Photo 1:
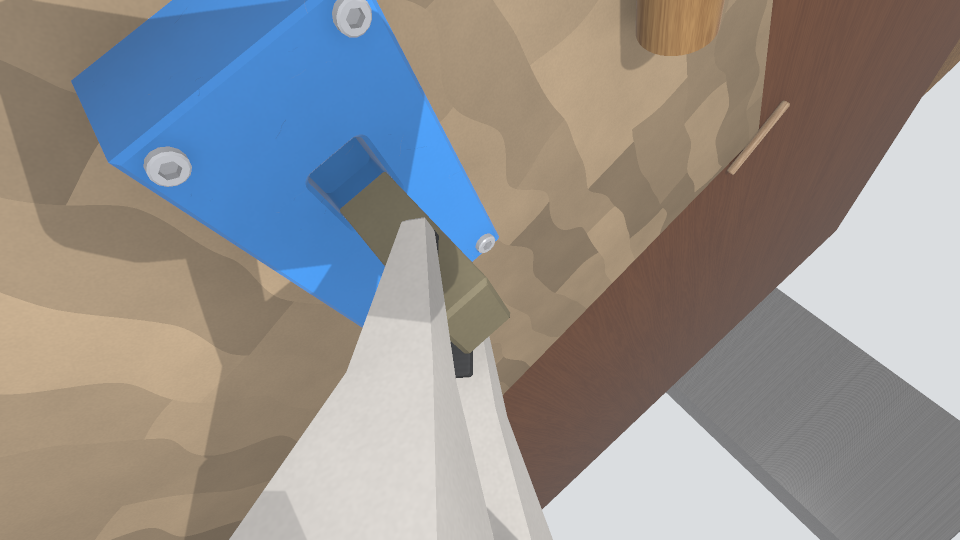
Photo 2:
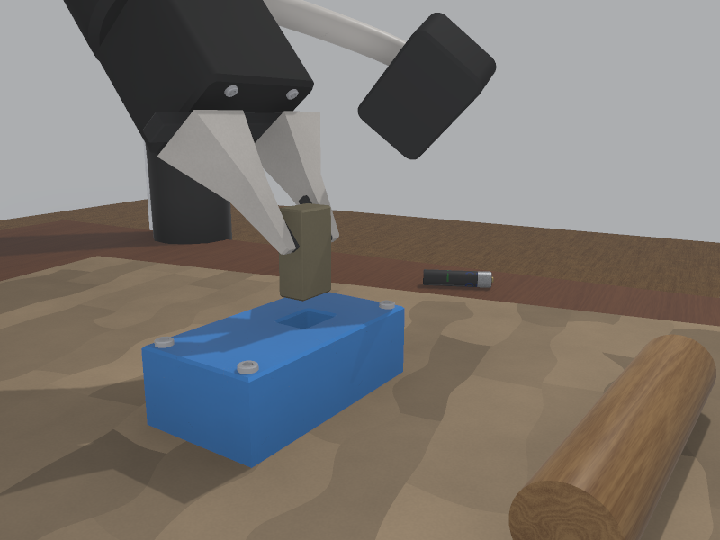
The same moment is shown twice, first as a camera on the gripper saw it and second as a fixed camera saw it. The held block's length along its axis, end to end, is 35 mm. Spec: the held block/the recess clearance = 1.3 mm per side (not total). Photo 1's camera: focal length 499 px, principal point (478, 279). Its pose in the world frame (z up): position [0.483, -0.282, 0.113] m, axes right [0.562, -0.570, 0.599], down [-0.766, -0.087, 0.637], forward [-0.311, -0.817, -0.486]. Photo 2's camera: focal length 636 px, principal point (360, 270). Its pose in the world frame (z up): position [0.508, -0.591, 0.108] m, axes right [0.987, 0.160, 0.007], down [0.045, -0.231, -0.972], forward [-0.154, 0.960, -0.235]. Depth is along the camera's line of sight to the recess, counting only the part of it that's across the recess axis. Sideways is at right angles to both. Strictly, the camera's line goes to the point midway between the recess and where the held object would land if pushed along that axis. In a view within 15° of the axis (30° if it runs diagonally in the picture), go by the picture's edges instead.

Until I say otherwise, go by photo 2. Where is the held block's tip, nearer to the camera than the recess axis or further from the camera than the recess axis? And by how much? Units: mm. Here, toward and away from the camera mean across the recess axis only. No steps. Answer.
0.0 mm
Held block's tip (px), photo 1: (380, 211)
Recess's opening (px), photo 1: (358, 186)
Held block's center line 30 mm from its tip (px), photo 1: (462, 304)
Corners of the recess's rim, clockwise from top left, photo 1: (306, 181), (361, 135), (402, 191), (356, 230)
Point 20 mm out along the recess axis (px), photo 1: (406, 240)
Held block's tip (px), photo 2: (305, 294)
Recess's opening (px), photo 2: (306, 317)
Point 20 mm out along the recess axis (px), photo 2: (305, 268)
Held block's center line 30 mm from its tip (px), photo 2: (304, 218)
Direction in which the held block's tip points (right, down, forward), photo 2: [-0.01, 0.97, 0.24]
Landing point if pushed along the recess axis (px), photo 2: (306, 317)
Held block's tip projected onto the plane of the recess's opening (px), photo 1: (358, 186)
